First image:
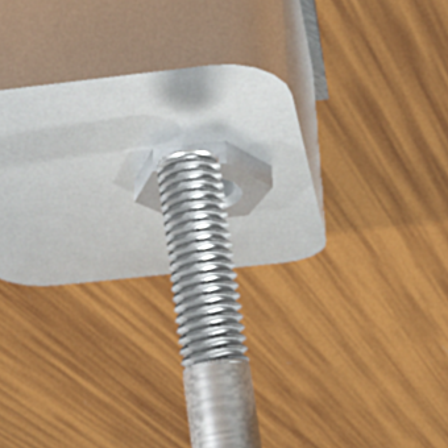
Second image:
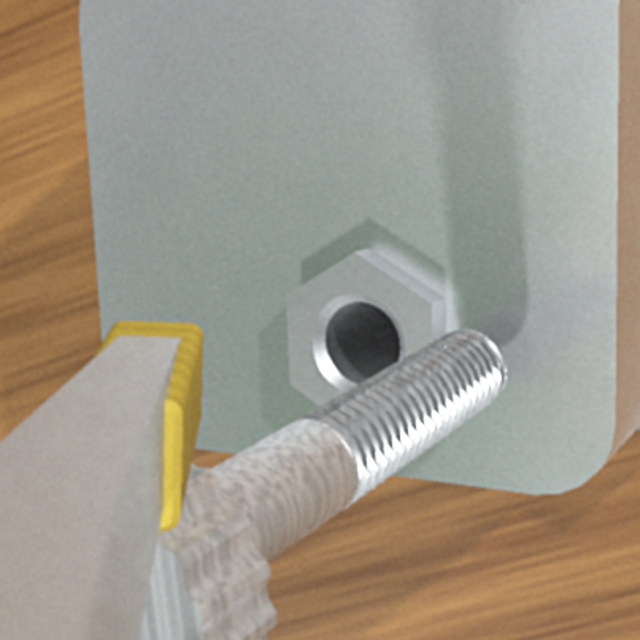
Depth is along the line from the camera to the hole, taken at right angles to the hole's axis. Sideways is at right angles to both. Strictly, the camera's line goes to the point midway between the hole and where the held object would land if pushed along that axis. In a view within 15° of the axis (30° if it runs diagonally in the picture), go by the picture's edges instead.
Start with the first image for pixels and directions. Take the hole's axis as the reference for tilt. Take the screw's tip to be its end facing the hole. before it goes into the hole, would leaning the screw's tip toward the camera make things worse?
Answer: yes

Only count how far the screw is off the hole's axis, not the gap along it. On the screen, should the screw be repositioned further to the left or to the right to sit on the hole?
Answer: It should be repositioned further to the right.

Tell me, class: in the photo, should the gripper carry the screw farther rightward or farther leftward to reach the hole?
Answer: It should carry it farther rightward.

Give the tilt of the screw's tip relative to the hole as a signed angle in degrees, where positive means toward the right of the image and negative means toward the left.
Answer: -6°

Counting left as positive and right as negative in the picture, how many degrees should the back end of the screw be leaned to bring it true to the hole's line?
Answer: 6°

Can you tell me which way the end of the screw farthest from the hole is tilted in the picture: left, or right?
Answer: Right

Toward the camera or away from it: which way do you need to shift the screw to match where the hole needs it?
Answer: Away

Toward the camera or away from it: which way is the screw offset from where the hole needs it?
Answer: Toward
